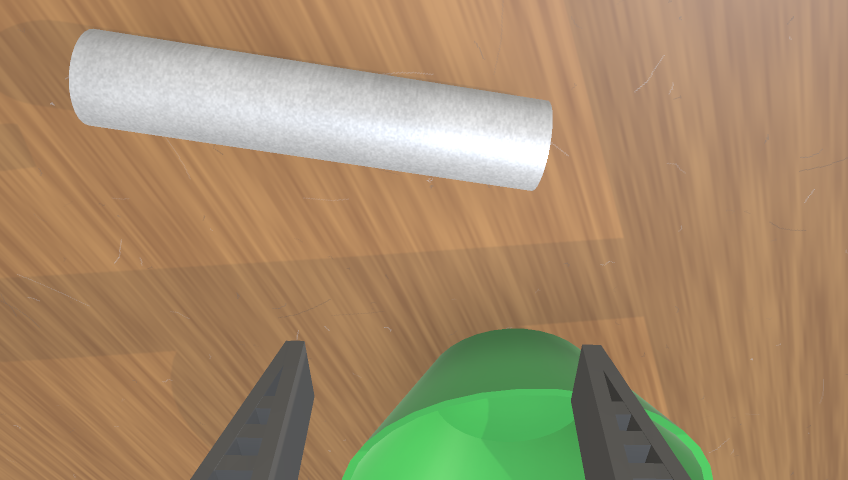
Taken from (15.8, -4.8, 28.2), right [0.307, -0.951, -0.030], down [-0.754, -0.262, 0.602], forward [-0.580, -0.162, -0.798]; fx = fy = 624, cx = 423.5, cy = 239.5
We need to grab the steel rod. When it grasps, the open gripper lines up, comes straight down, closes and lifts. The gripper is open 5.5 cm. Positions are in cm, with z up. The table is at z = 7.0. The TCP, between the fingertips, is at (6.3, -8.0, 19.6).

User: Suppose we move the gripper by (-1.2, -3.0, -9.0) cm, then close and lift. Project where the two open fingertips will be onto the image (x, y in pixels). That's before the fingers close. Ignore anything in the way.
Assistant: (435, 207) and (597, 209)

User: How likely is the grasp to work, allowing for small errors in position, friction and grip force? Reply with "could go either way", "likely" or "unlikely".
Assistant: unlikely

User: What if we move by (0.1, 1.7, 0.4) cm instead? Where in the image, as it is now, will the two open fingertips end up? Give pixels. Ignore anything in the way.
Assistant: (222, 362) and (501, 366)

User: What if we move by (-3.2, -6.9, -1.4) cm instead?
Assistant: (543, 462) and (747, 466)
